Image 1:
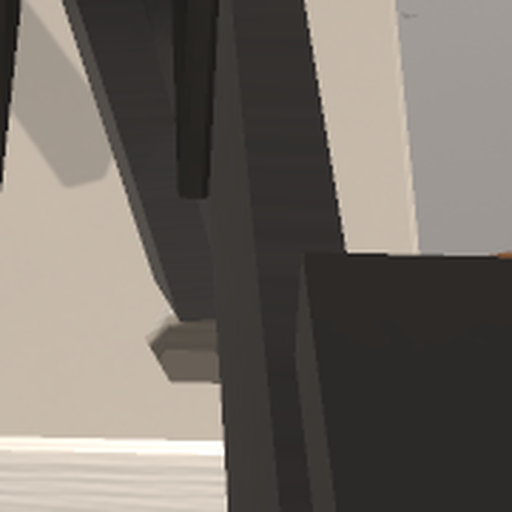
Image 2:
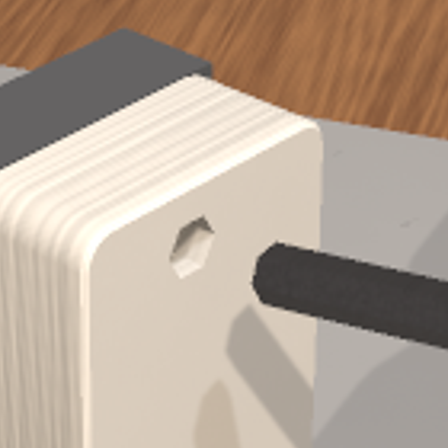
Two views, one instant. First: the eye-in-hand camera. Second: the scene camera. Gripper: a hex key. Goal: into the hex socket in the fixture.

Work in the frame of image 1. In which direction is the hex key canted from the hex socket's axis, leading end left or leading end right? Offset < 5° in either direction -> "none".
Right

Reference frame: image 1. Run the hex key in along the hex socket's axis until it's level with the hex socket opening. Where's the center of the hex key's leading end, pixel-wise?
[196, 354]

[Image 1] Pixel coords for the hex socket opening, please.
[196, 339]

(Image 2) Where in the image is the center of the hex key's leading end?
[265, 272]

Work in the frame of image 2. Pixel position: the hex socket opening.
[192, 247]

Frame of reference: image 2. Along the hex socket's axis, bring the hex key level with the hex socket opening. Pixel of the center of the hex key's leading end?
[192, 238]

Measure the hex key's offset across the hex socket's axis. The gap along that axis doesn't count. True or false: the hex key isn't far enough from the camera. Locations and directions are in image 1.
True

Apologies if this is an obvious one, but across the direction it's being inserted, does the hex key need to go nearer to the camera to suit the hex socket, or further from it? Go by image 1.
further

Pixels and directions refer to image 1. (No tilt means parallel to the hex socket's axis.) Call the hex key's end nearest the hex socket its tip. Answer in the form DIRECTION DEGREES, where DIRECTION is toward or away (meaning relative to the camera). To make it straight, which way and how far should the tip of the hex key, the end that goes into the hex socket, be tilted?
toward 6

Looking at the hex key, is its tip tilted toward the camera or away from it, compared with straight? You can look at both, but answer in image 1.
away

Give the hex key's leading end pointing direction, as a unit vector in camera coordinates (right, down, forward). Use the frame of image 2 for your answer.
[-0.80, -0.20, 0.56]

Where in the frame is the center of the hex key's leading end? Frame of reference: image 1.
[205, 279]

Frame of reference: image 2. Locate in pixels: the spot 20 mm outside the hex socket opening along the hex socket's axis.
[322, 307]

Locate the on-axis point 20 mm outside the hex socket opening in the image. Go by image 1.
[211, 204]

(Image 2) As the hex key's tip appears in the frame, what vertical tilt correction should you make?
Tip tilted up

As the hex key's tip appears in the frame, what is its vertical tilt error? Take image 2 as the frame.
Tip tilted down
